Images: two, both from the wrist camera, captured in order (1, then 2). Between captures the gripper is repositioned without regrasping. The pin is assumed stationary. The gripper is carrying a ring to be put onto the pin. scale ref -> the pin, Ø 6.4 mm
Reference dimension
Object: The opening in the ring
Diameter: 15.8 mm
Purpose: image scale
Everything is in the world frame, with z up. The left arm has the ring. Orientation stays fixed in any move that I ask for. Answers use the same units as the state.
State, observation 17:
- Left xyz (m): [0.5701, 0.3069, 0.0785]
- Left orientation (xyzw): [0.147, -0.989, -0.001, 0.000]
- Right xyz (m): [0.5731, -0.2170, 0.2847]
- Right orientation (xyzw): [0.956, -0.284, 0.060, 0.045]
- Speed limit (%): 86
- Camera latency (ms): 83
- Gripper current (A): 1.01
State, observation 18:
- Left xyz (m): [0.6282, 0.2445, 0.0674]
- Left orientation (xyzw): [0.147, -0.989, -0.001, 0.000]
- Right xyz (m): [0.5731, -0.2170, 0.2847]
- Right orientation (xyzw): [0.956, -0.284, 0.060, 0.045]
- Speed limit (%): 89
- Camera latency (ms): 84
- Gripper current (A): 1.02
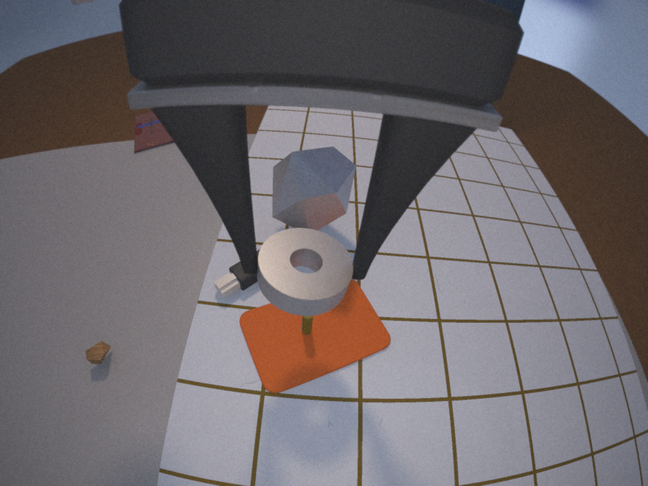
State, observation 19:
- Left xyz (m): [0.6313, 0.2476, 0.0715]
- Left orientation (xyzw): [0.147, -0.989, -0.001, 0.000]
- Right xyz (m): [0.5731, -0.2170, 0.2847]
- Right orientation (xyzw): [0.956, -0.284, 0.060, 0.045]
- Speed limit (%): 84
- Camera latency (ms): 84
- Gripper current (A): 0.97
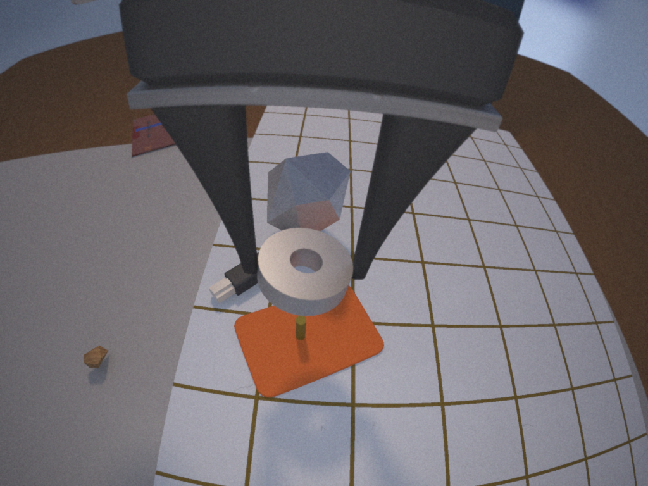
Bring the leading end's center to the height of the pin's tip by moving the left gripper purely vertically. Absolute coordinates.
[0.6313, 0.2476, 0.0285]
